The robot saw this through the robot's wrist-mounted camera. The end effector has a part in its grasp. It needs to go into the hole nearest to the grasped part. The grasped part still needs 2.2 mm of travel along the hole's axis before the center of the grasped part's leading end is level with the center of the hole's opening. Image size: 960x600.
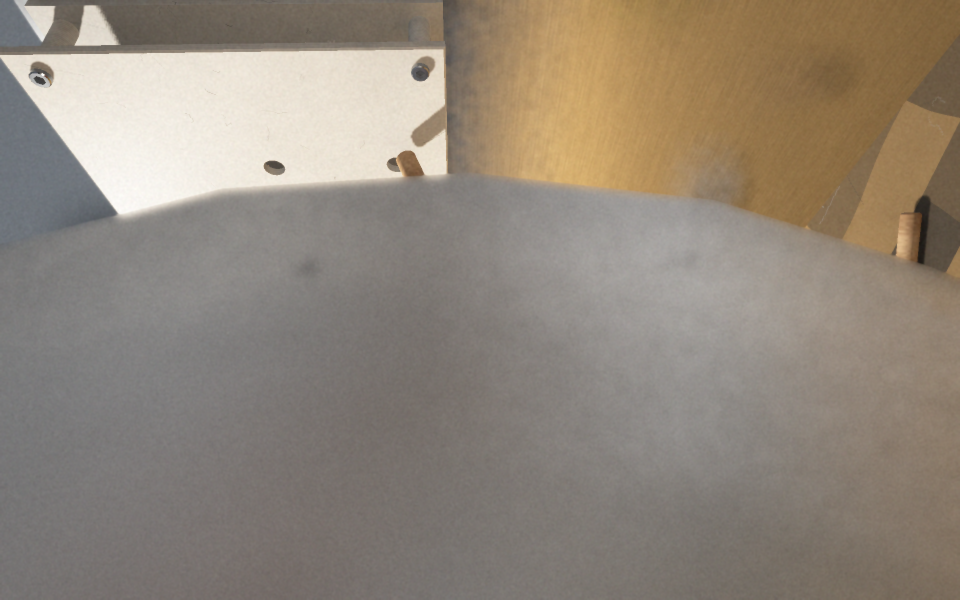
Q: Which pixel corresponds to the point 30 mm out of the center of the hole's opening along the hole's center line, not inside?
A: [395, 260]

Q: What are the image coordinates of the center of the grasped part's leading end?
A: [405, 157]

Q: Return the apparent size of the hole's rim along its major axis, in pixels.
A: 21

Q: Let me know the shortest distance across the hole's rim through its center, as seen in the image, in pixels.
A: 15

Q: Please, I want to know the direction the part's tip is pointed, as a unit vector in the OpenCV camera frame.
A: [-0.37, -0.79, 0.49]

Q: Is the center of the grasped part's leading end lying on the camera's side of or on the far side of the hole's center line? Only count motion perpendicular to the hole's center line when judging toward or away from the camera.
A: Camera's side

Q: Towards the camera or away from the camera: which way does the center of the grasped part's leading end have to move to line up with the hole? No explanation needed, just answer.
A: Away

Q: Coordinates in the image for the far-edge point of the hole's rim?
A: [397, 172]

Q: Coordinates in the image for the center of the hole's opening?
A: [397, 164]

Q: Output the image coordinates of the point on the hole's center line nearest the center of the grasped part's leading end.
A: [396, 171]

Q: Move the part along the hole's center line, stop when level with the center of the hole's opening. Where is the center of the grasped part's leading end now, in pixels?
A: [405, 150]

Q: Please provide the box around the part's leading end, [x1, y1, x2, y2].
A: [397, 150, 413, 163]

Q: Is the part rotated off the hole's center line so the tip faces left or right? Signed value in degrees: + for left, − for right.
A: +18
